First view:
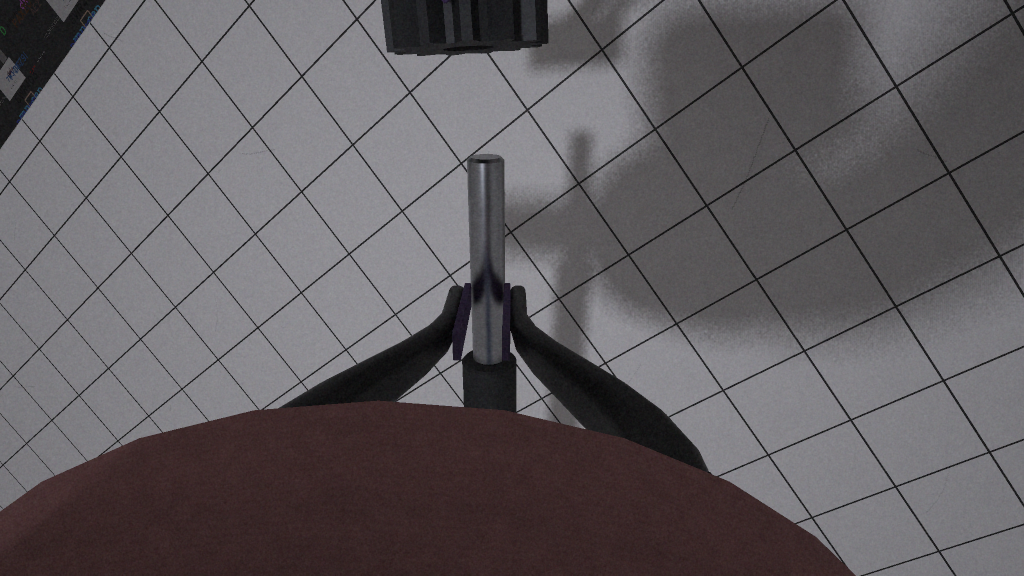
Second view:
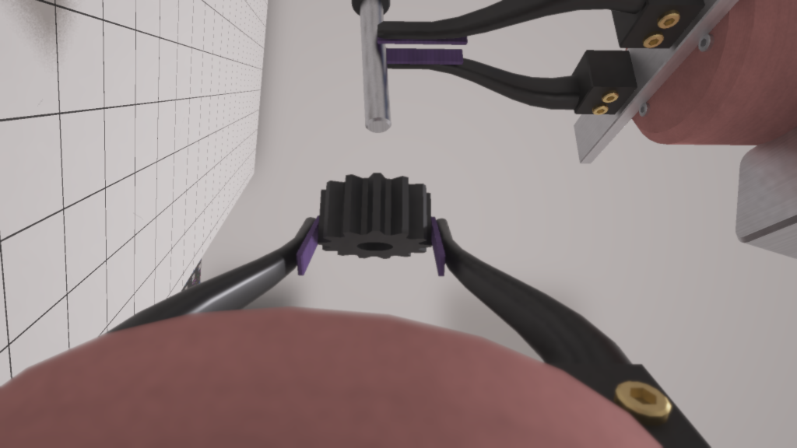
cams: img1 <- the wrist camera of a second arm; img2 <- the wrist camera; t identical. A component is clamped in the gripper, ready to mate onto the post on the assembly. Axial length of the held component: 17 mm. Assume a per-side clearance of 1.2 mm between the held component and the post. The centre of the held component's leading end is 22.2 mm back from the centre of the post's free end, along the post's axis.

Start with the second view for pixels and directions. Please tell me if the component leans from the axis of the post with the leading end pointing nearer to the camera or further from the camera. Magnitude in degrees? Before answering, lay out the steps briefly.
Leading end at (376,194)
10 mm back along its center line: (375,225)
If it were straight, that would be at (377,225)
The difference has a component of 0.6 px further from the camera
At about 1.14 px/mm, that's 0.6 / 1.14 = 0.5 mm
Its back end leans asin(0.5 / 10) = 3° that way, so its leading end points nearer to the camera
=> 3° nearer
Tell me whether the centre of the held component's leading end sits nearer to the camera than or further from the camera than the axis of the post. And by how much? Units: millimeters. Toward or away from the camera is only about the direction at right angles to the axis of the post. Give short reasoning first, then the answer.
The second view: leading end at (376,194), post at (378,127)
The first view: leading end at (468,48), post at (485,156)
Let g be the gap along the axis, d the offset away from the second view's camera, and s the offset to the right in the second view
s ≈ -1.9 mm
In the second view it looks 20.4 mm out along the axis: 0.84 g + 0.55 d = 20.4
In the first view it looks -3.2 mm across the axis (right is positive): -1.0 d - 0.05 s = -3.2
Solving: g = 22.1 mm, d = 3.3 mm
=> 3.3 mm further
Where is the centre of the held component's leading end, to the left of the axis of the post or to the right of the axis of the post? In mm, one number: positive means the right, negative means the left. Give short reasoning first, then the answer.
Leading end at (376,194), post at (378,127)
Gap along the axis ≈ 22.2 mm
Pushed straight on, it lands at (372,133)
Its miss has a component of 6.0 px to the left
Scale that way ≈ 3.09 px/mm
Offset = 6.0 / 3.09 = 1.9 mm
=> -1.9
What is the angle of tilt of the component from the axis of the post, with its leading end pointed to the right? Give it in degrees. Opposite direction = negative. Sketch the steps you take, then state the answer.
Leading end at (376,194)
10 mm back along its center line: (375,225)
If it were straight, that would be at (377,225)
The difference has a component of 2.4 px to the left
At about 3.32 px/mm, that's 2.4 / 3.32 = 0.7 mm
Its back end leans asin(0.7 / 10) = 4° that way, so its leading end points to the right
=> 4
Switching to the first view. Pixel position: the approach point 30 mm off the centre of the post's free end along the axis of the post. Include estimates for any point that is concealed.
(482,6)
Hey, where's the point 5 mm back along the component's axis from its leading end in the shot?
(466,22)
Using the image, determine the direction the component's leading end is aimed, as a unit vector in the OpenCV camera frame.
[0.06, 0.95, 0.32]
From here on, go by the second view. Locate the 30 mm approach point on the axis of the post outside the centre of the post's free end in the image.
(383,213)
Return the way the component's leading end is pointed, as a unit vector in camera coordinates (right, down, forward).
[0.01, -0.95, 0.30]
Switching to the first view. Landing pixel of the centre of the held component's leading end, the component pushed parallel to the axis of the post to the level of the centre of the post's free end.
(471,155)
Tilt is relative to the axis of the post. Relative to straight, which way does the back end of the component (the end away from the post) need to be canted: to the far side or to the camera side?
Camera side
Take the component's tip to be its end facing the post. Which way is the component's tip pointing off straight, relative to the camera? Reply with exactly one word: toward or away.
toward
